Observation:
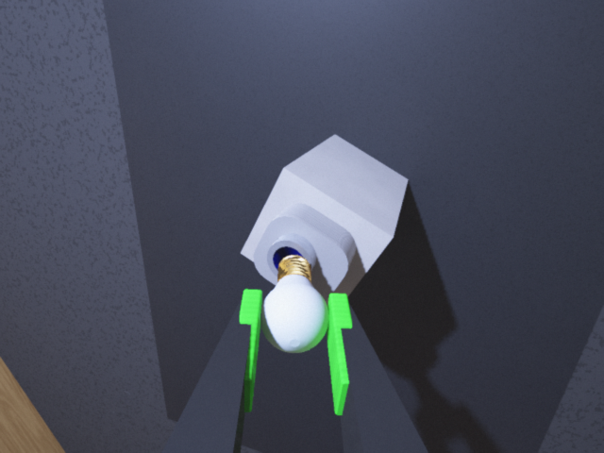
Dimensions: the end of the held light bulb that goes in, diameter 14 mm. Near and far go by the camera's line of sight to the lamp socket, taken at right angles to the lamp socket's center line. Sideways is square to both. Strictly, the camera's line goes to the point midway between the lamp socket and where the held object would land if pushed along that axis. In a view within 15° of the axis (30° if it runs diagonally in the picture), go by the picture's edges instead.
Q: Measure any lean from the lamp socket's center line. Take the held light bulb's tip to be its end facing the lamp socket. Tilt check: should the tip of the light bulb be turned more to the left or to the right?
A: right
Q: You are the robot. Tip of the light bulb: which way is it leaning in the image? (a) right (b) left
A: b
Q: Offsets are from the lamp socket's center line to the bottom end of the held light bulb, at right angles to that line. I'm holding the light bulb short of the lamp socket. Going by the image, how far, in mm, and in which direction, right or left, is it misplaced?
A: 3.4 mm, right
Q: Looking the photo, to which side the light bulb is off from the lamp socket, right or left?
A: Right
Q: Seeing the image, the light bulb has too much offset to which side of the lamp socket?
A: The right
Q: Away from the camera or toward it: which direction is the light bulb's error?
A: Toward the camera.
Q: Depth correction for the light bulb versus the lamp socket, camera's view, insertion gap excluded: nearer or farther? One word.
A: farther
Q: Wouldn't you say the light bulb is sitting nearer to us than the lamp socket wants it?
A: Yes
